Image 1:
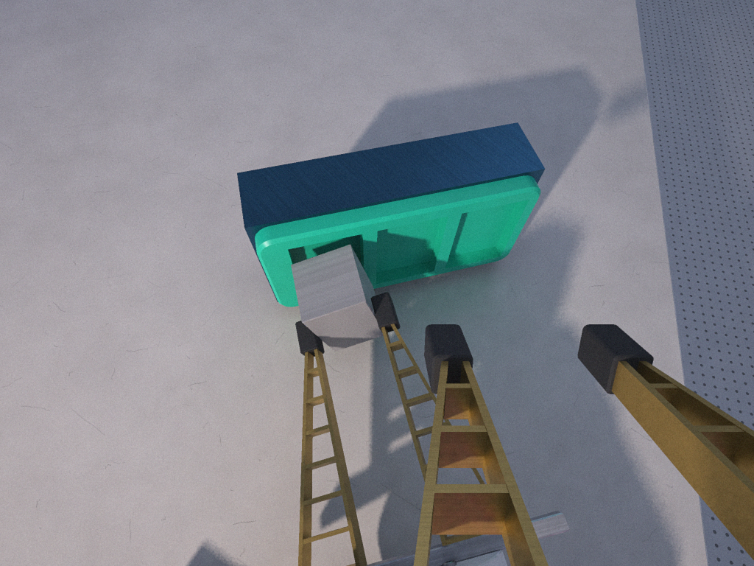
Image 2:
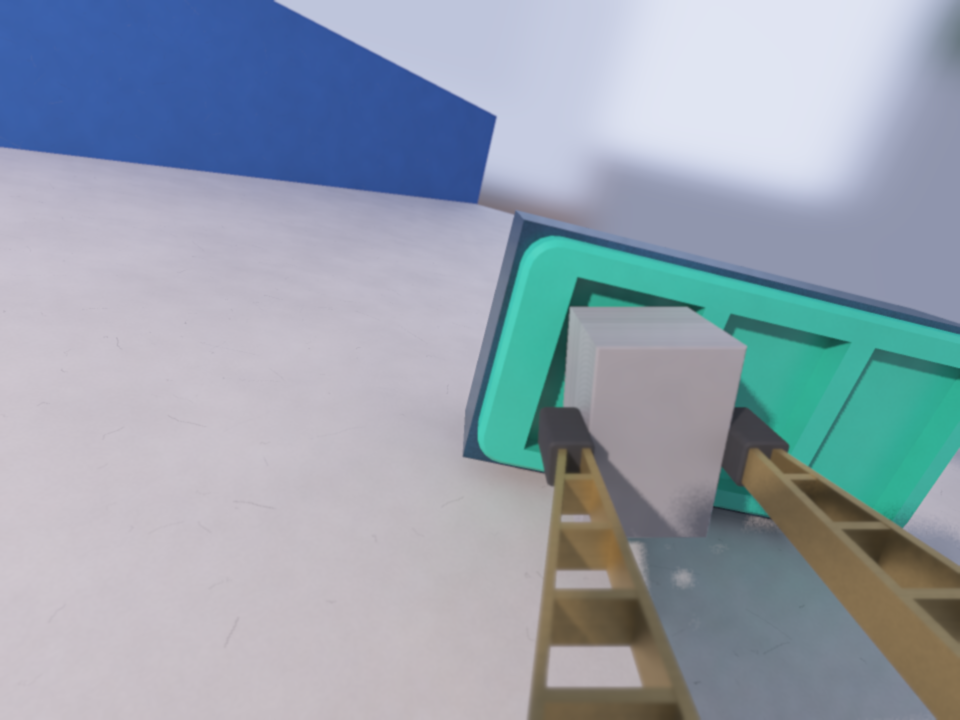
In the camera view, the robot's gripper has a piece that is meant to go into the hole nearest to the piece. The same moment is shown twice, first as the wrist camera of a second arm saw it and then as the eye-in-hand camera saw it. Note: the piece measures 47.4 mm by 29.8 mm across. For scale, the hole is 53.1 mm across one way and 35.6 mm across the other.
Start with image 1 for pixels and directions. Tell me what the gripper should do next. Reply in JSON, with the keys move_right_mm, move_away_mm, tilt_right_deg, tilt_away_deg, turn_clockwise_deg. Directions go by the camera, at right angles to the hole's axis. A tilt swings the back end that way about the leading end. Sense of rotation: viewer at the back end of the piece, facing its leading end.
{"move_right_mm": -1.8, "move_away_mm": -0.4, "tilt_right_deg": 0, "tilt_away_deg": 0, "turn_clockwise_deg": 13}
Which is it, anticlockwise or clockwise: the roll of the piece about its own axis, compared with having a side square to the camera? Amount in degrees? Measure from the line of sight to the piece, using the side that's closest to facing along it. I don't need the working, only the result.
anticlockwise, 11 degrees
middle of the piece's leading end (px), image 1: [335, 275]
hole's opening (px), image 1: [330, 270]
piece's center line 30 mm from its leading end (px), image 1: [348, 327]
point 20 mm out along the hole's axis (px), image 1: [338, 303]
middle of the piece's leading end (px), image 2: [618, 390]
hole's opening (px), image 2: [609, 382]
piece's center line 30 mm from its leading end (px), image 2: [655, 448]
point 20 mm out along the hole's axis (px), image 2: [629, 416]
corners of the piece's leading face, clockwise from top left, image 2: [569, 306], [686, 306], [660, 463], [559, 463]
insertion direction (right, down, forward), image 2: [0.00, -0.36, 0.93]
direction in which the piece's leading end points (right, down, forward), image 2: [0.00, -0.36, 0.93]
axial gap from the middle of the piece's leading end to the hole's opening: 0.0036 m
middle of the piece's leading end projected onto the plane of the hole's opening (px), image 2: [614, 384]
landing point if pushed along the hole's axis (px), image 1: [333, 269]
